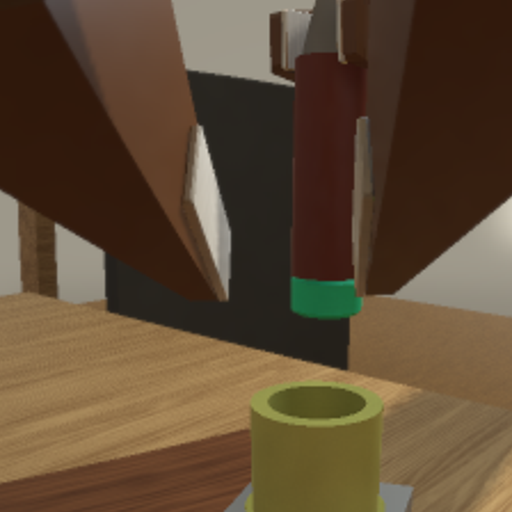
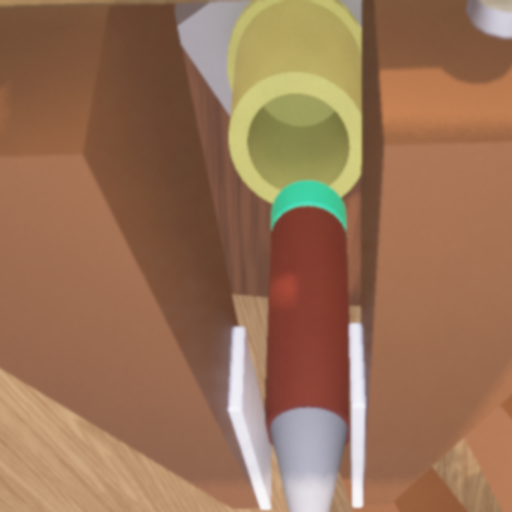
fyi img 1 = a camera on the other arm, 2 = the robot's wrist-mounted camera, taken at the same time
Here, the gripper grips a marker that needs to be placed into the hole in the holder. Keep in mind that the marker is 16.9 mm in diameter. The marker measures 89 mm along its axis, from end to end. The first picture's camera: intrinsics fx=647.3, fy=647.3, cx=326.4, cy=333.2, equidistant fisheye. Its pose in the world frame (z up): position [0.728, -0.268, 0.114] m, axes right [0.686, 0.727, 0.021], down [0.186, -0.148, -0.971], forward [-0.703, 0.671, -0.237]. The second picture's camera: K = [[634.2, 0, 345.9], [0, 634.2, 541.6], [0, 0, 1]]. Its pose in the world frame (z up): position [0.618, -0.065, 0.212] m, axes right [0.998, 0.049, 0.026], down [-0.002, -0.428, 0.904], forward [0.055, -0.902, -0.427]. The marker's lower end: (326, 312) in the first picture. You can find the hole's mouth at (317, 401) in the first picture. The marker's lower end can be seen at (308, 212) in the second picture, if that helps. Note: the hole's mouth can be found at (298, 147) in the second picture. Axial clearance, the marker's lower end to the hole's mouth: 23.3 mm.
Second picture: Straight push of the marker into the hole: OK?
Yes. It's lined up and straight, so guide it straight in.
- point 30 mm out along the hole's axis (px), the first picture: (319, 283)
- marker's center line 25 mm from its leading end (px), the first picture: (328, 207)
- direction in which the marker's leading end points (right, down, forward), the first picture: [-0.02, 0.97, 0.24]
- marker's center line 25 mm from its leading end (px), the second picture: (308, 293)
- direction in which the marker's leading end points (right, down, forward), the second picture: [-0.03, -0.90, 0.43]
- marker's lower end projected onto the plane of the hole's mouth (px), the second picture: (308, 147)
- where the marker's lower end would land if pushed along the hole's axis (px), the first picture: (324, 403)
